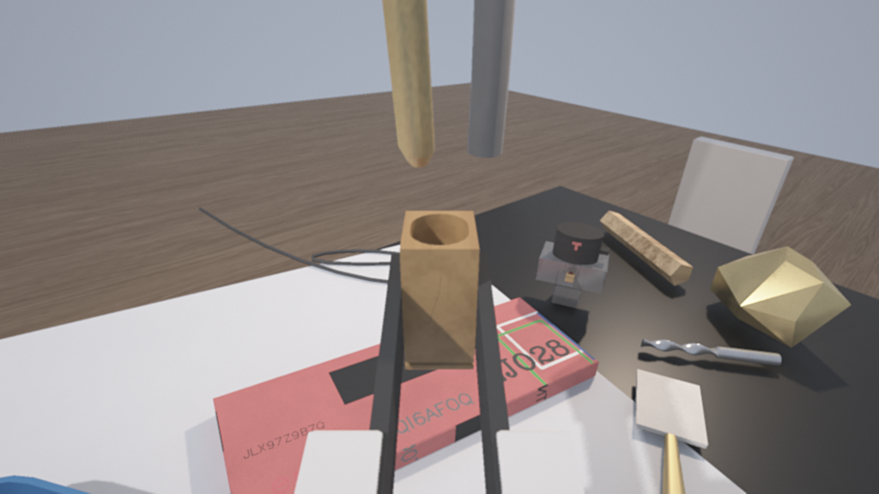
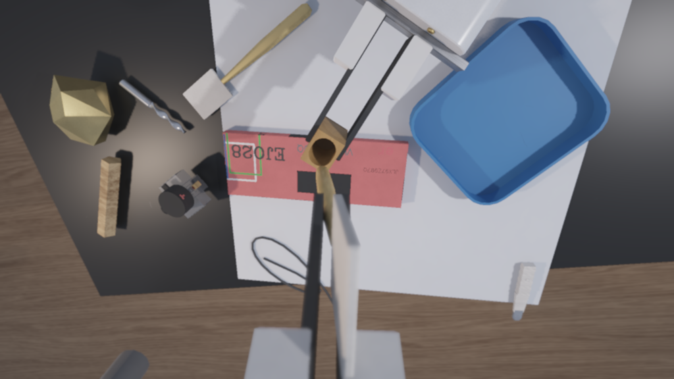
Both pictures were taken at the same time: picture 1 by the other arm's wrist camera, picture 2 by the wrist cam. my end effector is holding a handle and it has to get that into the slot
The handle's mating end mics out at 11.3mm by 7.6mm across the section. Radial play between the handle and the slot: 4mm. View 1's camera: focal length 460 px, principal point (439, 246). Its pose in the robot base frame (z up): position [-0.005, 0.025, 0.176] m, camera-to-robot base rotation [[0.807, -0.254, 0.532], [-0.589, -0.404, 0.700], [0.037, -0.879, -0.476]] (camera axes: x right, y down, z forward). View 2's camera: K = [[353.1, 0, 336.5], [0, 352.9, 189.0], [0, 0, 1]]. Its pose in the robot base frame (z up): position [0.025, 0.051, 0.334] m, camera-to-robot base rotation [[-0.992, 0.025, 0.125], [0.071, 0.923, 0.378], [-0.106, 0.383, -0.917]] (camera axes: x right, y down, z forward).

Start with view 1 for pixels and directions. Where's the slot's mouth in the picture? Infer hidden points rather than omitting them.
(439, 228)
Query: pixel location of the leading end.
(417, 161)
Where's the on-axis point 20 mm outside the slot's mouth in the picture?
(439, 154)
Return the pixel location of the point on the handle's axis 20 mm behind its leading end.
(411, 85)
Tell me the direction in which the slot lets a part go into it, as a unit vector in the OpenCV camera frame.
[0.00, 0.88, 0.47]
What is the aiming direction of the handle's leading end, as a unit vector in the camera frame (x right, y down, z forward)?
[0.04, 0.75, 0.66]
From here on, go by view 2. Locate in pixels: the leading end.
(322, 173)
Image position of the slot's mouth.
(322, 152)
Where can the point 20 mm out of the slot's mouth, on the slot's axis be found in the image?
(318, 163)
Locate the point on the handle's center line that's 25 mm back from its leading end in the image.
(324, 183)
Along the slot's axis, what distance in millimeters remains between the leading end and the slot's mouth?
16.6 mm
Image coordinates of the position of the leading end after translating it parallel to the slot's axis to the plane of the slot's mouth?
(325, 164)
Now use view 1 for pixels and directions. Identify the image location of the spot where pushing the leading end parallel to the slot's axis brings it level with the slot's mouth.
(418, 219)
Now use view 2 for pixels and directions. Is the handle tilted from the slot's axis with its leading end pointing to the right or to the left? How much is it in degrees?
5 degrees left
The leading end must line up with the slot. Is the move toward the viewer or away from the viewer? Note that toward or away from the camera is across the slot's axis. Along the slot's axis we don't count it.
Toward
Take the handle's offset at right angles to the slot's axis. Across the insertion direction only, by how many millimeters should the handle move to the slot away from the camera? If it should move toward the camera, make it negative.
-6.9 mm
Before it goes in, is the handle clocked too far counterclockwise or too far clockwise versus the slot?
counterclockwise
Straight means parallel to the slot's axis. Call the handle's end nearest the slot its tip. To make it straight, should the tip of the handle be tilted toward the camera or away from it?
The tip should be tilted 13° toward the camera.
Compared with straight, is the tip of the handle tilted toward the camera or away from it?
The tip is tilted 13° away from the camera.
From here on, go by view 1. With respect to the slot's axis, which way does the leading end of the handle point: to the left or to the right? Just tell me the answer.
Right
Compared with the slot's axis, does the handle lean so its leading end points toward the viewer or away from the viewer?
Away
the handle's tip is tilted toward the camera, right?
no
